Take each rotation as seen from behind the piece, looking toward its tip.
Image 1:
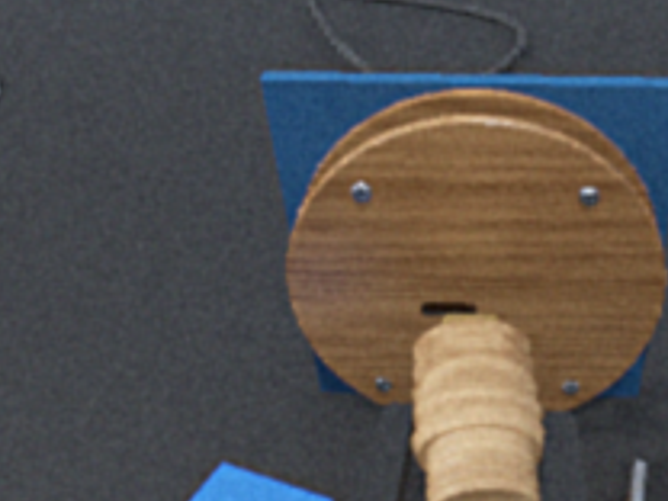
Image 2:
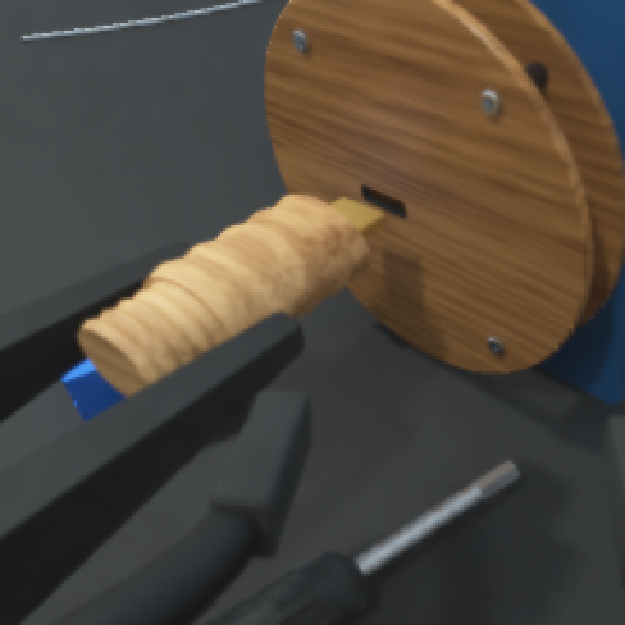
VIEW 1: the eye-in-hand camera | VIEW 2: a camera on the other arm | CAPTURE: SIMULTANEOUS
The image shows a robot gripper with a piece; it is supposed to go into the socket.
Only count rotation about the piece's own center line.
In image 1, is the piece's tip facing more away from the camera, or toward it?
Away

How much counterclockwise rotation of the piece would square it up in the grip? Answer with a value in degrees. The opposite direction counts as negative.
-0.5
